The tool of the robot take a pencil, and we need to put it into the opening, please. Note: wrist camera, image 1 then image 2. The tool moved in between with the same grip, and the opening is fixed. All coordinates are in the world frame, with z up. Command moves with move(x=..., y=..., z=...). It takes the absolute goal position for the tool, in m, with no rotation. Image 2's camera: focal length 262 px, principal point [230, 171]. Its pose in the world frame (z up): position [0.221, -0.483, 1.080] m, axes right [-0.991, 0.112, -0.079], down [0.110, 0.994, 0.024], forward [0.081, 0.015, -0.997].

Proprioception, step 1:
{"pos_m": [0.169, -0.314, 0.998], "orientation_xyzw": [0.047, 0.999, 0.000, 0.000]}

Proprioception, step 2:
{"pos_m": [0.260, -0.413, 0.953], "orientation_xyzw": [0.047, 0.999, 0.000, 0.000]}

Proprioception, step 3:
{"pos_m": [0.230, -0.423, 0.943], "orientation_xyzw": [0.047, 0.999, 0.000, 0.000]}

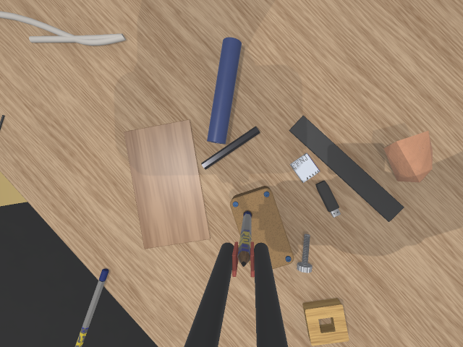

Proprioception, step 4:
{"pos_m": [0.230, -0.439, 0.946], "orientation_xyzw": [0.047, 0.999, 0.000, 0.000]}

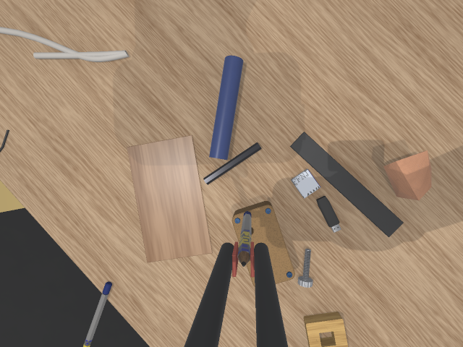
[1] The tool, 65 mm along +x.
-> move(x=0.295, y=-0.439, z=0.946)

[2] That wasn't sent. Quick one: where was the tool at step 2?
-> [0.260, -0.413, 0.953]

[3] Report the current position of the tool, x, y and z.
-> [0.230, -0.439, 0.946]

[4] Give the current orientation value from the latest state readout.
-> [0.047, 0.999, 0.000, 0.000]
